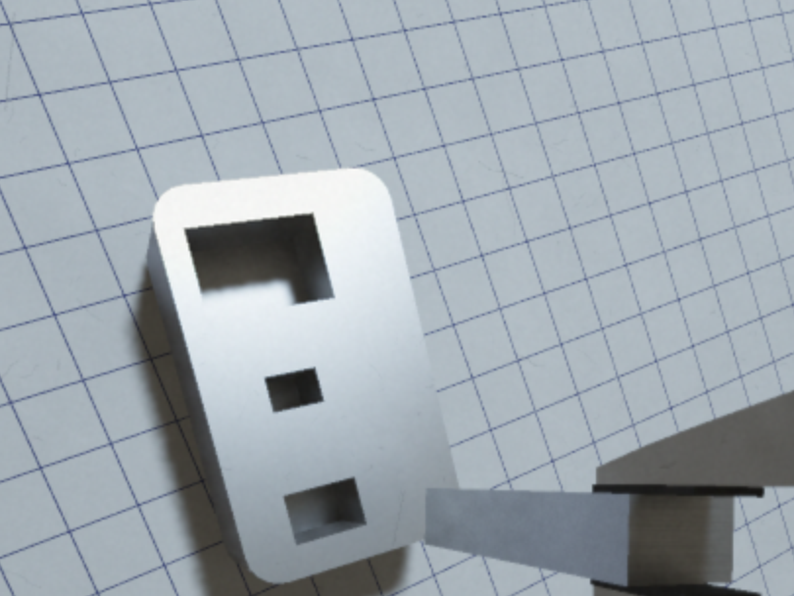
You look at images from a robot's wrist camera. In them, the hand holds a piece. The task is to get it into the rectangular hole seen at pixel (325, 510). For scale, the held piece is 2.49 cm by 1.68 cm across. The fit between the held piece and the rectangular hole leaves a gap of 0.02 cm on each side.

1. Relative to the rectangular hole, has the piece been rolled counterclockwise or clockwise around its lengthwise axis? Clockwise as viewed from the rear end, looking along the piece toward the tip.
Clockwise

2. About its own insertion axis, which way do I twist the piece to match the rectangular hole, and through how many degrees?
Counterclockwise, through 16 degrees.

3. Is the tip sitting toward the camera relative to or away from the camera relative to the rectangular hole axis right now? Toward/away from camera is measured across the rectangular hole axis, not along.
Away

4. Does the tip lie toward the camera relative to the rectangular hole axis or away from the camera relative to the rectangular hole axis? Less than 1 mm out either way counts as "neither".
Away
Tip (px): (463, 516)
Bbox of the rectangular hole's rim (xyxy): [282, 476, 366, 545]
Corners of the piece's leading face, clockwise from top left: (426, 488), (500, 489), (499, 543), (424, 544)
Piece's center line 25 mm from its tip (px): (500, 520)
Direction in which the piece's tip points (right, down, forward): [-0.42, -0.01, 0.91]

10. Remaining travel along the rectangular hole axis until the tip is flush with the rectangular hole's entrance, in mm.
Unclear when looking along the axis: probably 28 to 56 mm. A side view would settle it.
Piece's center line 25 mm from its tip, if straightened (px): (500, 520)
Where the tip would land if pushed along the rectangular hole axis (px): (412, 511)
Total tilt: 0°
